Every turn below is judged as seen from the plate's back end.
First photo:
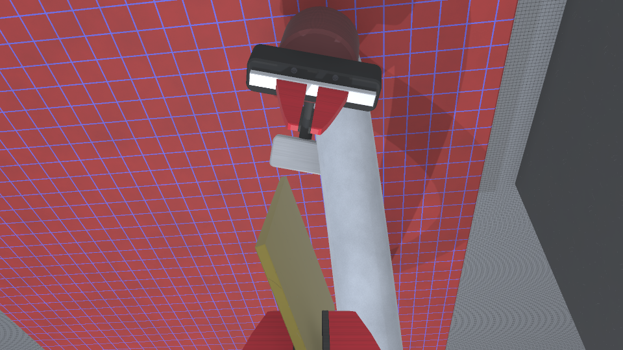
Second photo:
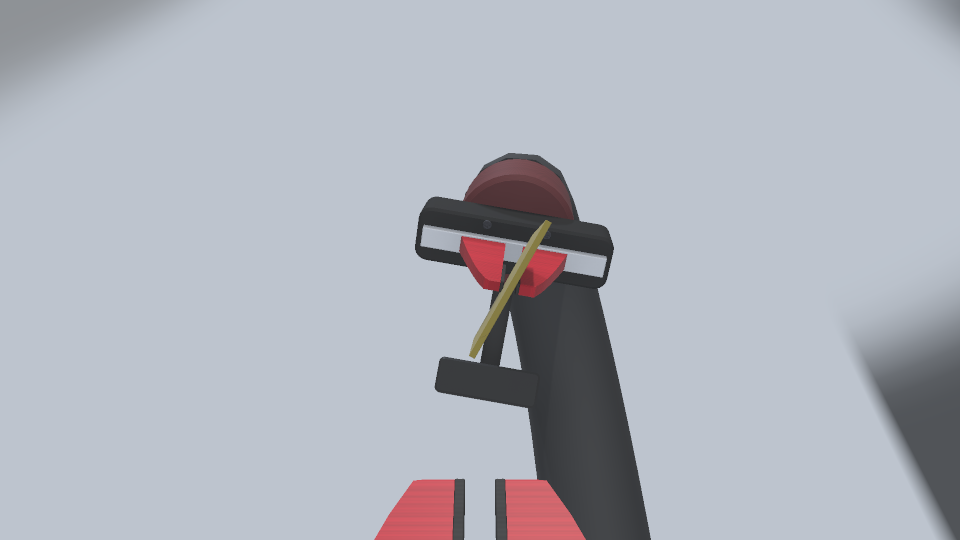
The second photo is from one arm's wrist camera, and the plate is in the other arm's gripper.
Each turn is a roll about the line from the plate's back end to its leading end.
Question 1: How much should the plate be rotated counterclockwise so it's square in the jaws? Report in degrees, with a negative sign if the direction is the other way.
-20
